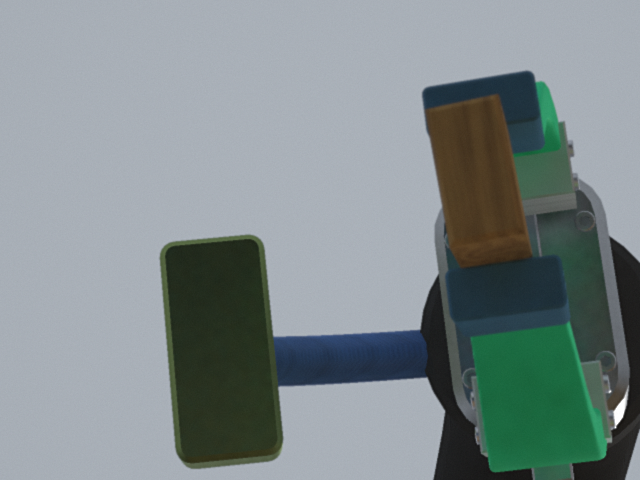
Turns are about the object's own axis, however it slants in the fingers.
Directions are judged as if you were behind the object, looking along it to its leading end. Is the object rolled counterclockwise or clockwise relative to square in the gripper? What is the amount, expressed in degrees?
Clockwise, 3°
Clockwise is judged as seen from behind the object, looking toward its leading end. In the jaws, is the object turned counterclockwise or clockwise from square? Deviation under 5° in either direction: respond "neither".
neither
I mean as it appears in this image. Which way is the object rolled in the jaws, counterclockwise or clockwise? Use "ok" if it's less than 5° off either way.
ok
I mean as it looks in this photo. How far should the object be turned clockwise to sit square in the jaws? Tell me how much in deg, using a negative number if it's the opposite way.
3
